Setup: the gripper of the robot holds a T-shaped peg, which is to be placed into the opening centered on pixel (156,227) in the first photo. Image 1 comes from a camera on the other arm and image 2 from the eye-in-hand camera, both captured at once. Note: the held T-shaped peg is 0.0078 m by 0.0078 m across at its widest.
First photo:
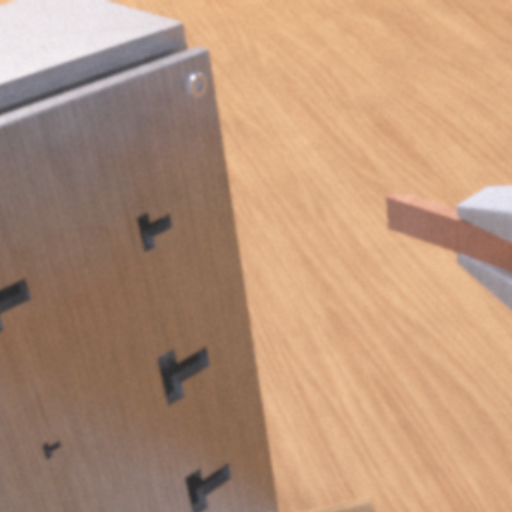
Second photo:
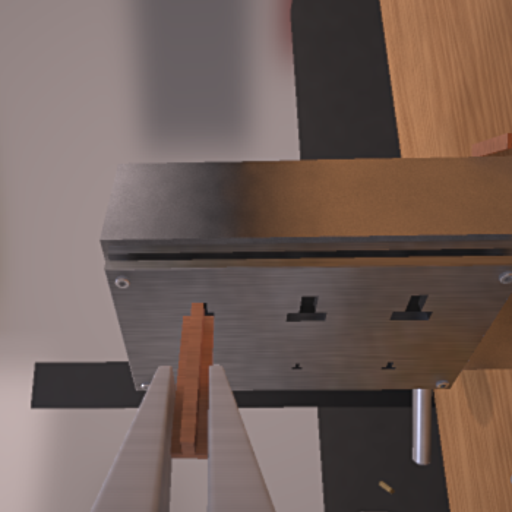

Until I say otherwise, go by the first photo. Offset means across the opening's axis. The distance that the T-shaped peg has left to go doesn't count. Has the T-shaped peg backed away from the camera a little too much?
Yes
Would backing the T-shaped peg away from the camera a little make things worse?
Yes
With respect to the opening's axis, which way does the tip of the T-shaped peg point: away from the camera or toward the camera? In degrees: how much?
Away, 1 degree
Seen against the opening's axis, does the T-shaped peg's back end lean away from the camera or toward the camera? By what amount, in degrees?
Toward, 1 degree
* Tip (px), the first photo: x=397, y=205
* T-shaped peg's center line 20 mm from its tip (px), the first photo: x=468, y=229
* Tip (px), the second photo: x=198, y=312
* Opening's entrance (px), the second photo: x=202, y=310
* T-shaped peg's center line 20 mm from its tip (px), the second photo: x=193, y=383
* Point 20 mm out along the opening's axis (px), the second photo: x=201, y=357
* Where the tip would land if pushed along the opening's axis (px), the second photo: x=201, y=223
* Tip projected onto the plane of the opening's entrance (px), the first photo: x=293, y=167
